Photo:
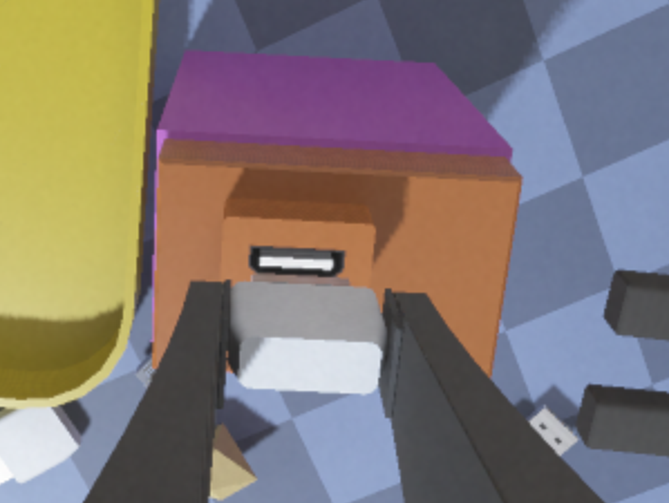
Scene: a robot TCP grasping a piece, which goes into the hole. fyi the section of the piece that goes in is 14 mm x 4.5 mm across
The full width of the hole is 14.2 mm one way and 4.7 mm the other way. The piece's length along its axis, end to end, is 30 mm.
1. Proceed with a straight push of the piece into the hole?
Yes. It's lined up and straight, so slide it straight in.

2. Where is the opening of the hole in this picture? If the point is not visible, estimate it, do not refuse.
(296, 264)

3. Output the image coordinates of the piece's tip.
(299, 290)

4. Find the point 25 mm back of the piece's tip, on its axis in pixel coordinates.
(307, 351)

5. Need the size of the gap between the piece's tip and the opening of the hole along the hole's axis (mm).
13 mm

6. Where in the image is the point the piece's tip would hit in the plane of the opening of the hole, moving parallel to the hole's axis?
(296, 264)

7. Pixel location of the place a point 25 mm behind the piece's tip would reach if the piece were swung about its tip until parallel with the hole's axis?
(306, 351)

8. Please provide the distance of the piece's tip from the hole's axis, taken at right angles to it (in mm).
0 mm
